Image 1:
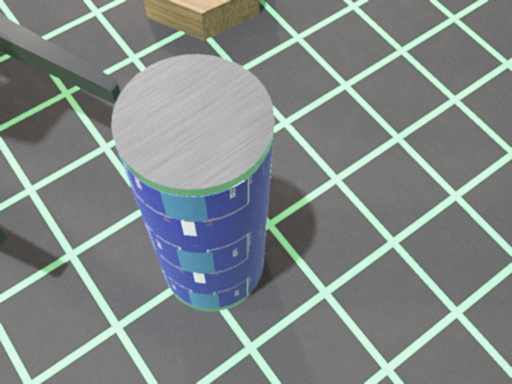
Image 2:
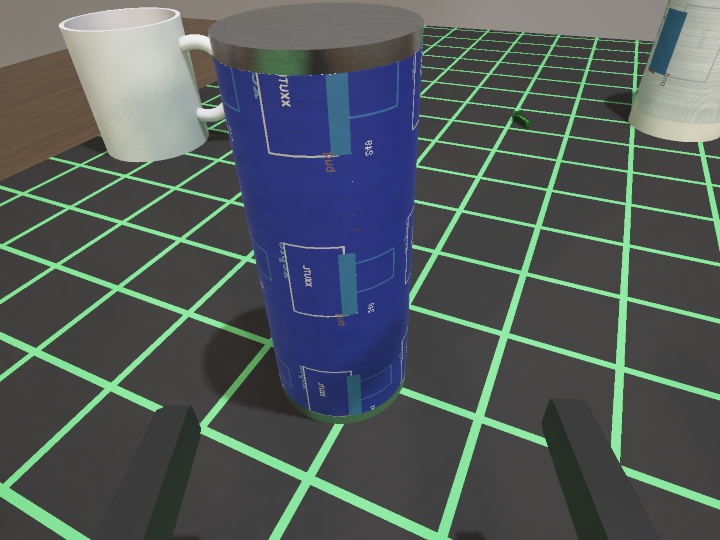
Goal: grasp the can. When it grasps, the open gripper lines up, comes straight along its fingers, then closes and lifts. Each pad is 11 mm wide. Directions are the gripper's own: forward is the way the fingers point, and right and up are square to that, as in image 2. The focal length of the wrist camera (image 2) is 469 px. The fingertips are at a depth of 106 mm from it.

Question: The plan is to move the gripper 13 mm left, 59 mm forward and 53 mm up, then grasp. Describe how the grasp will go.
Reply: It's held firmly, and lifts cleanly.

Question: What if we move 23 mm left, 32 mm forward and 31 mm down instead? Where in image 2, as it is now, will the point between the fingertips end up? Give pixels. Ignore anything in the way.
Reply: [299, 384]

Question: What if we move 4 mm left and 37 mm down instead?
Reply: [359, 493]
